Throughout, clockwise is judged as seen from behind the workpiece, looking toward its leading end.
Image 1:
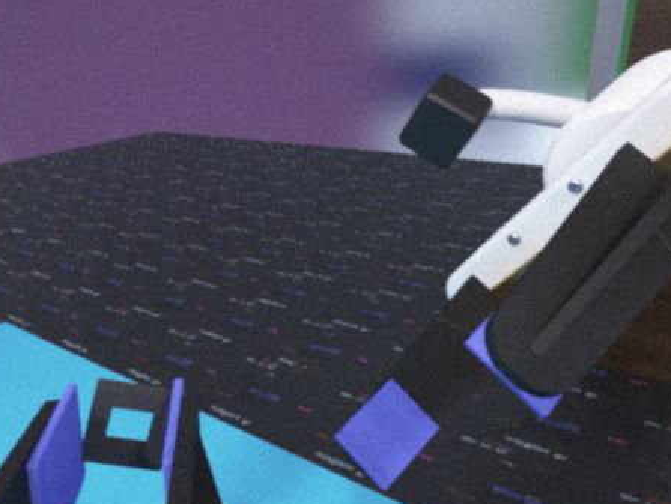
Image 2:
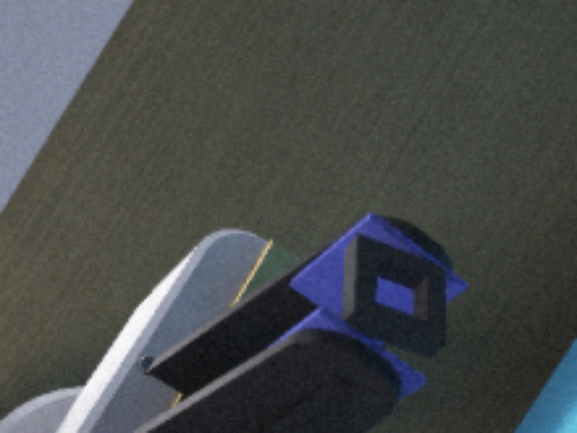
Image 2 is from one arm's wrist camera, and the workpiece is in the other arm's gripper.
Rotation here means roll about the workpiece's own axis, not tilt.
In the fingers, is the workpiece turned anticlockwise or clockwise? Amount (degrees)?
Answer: 18° clockwise

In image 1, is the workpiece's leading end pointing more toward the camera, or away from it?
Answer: away

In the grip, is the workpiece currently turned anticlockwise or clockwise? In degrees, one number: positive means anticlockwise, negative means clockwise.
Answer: -18
